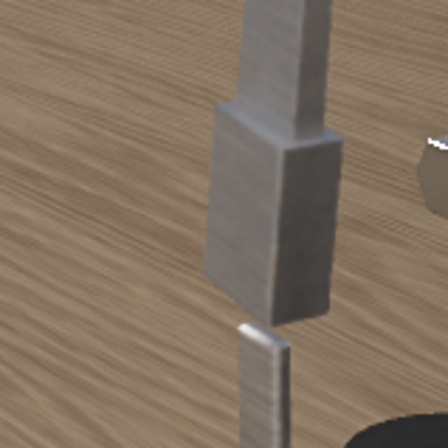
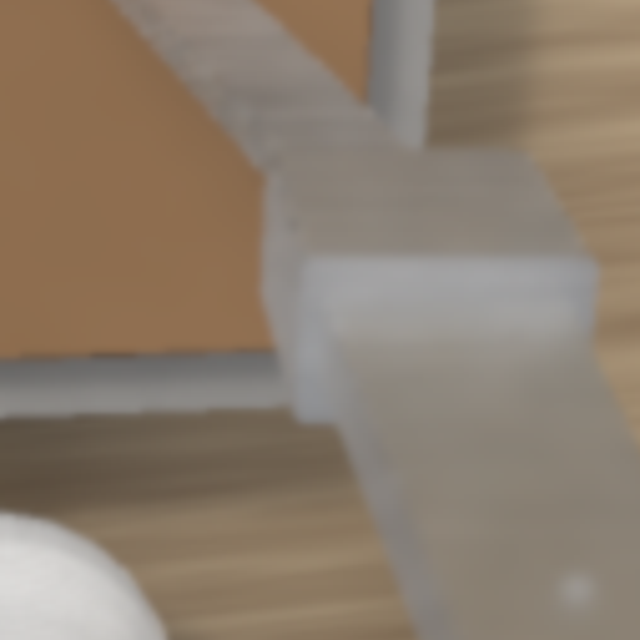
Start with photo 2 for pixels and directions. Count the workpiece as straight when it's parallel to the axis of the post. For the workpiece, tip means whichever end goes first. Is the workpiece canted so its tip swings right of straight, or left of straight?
Right
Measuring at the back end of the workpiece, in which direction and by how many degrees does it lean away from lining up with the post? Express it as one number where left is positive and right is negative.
+8°
